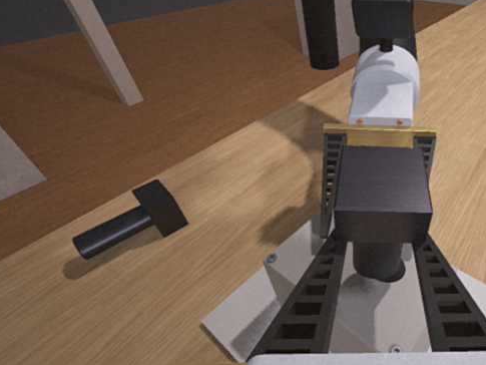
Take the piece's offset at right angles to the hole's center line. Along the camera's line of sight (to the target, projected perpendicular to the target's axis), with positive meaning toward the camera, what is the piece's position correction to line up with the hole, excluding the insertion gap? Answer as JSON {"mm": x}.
{"mm": -8.6}
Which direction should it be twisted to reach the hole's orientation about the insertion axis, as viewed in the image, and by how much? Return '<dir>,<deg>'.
clockwise,36
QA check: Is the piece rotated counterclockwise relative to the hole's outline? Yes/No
Yes
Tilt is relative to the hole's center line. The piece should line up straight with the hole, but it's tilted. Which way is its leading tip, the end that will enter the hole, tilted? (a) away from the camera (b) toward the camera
a
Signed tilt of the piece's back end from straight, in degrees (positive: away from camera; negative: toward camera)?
-5°
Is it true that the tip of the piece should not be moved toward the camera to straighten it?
No
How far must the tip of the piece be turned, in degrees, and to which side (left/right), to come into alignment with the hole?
3 degrees, right
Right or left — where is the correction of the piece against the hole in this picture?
Right
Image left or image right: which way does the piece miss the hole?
Image left
